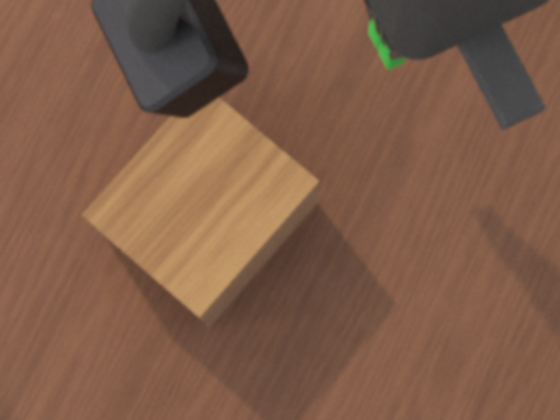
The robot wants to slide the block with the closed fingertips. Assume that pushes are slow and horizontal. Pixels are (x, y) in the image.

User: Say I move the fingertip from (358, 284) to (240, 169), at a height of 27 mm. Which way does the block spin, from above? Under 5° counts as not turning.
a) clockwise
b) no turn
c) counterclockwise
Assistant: c
